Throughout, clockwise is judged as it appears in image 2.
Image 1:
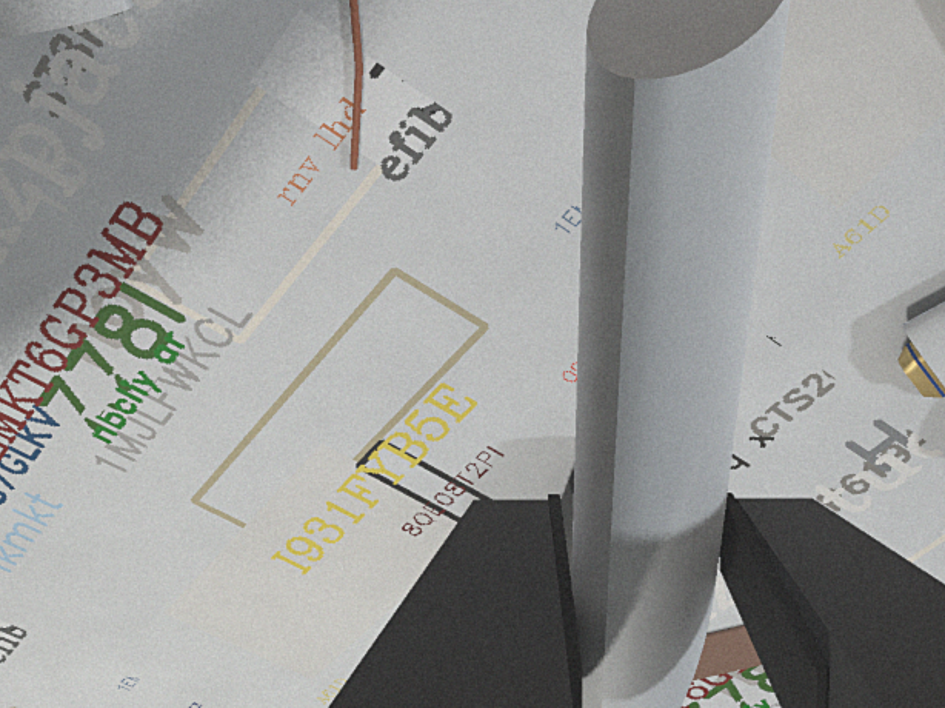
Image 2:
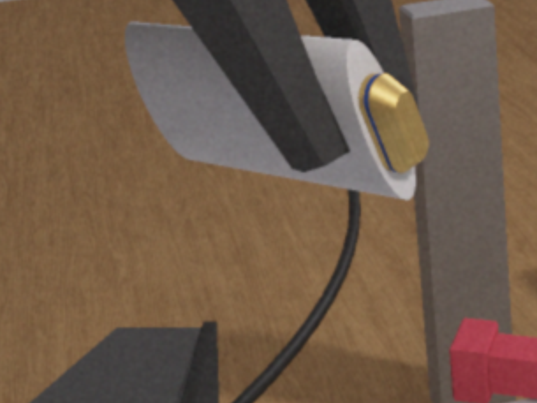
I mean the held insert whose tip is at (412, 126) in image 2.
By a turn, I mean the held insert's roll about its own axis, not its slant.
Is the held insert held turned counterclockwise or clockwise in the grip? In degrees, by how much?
counterclockwise, 19.2 deg
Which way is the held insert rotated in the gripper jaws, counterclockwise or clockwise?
counterclockwise
